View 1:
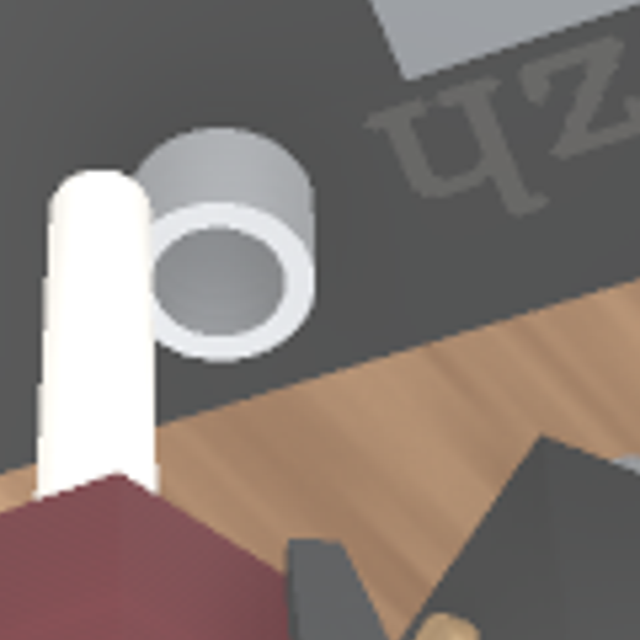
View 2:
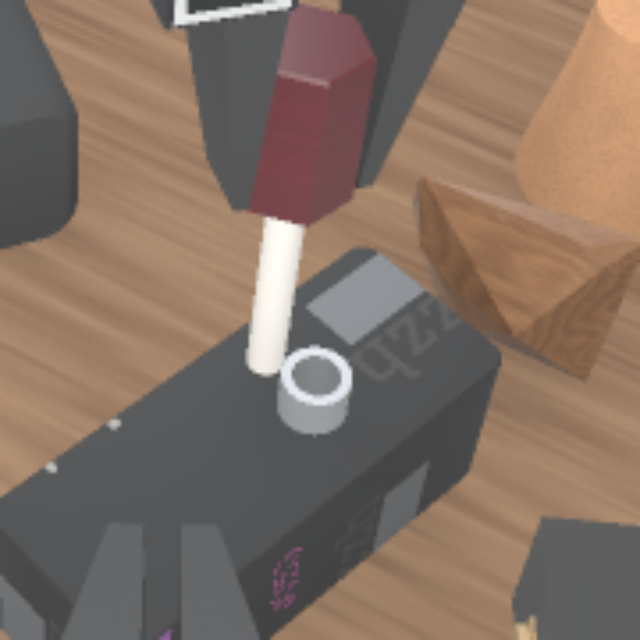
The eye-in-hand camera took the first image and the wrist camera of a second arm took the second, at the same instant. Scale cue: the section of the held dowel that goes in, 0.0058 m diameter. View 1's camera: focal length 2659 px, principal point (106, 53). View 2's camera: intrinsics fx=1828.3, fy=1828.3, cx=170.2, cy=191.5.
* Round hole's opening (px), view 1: (218, 282)
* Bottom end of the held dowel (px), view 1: (100, 214)
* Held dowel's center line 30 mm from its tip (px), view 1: (95, 530)
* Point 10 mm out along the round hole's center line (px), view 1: (216, 388)
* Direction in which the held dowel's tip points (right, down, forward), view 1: [0.01, -0.44, 0.90]
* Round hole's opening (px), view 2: (316, 375)
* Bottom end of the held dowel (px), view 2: (265, 360)
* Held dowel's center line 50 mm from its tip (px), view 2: (299, 120)
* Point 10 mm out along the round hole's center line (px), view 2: (323, 336)
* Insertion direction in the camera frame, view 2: [-0.04, 0.67, 0.74]
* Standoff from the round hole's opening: 0.4 mm
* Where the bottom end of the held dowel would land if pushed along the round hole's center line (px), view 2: (264, 362)
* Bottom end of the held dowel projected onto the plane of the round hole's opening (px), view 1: (100, 210)

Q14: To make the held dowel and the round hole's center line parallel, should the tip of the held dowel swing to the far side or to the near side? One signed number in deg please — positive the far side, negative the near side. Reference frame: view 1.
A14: -4

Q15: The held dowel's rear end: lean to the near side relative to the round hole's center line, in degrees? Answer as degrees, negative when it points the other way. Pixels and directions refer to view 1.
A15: +4

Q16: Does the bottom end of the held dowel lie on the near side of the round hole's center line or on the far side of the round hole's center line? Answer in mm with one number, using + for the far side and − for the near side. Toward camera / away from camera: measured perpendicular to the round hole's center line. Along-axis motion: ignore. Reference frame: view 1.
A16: -4.6

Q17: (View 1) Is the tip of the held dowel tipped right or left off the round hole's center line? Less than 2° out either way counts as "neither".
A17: Left

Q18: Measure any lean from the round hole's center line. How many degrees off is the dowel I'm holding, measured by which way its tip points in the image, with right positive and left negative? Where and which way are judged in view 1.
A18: -2°

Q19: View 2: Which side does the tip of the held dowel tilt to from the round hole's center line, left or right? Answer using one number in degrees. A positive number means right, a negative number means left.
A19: 0

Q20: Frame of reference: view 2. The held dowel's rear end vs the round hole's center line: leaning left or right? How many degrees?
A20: 0°
